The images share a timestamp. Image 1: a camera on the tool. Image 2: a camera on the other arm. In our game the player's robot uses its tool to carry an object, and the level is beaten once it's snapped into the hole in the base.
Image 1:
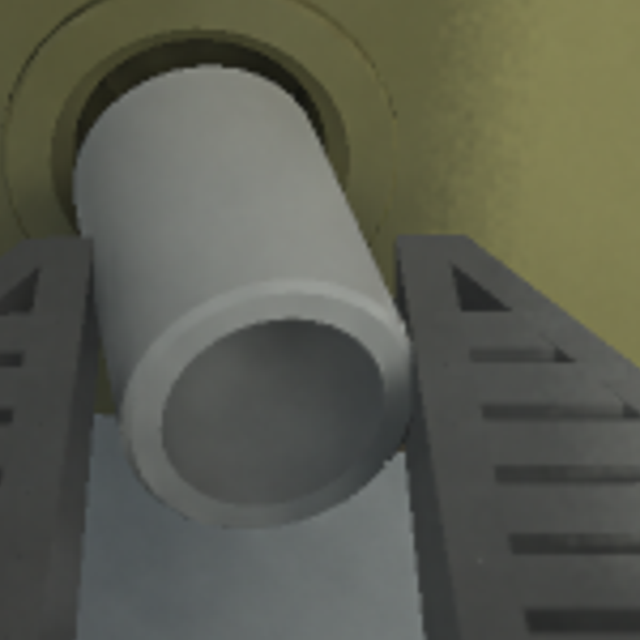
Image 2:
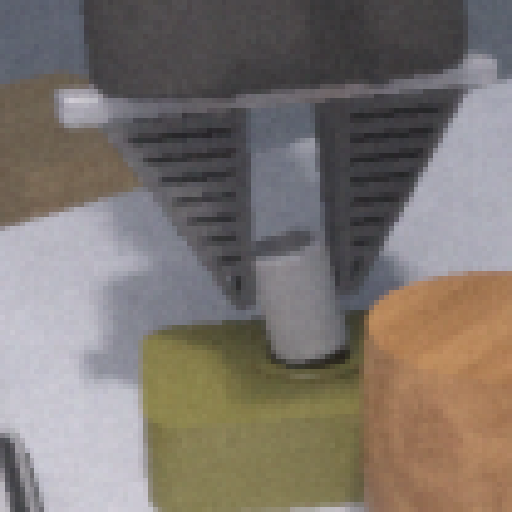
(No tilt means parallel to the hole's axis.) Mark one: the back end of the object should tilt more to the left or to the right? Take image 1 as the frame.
left

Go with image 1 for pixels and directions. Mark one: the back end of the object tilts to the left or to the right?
right

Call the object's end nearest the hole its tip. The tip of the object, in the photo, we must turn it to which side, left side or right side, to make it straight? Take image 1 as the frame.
right
